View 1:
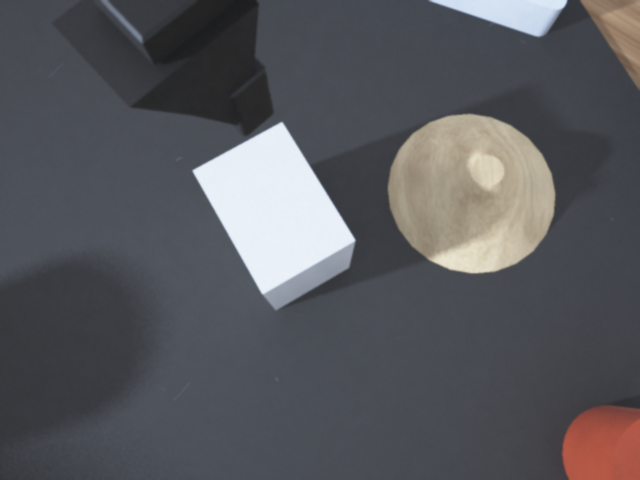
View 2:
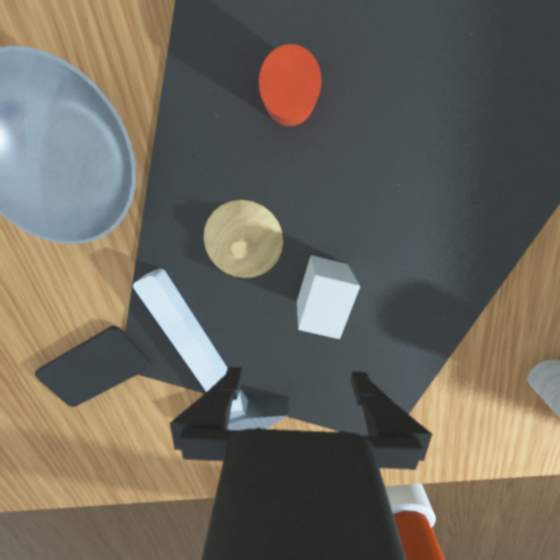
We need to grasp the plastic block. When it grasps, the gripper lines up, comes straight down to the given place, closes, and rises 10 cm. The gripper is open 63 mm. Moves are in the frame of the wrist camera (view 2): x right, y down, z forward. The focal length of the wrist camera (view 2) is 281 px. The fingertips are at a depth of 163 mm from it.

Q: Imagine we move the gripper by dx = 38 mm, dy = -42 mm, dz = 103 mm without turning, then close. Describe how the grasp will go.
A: It's held firmly, and lifts cleanly.
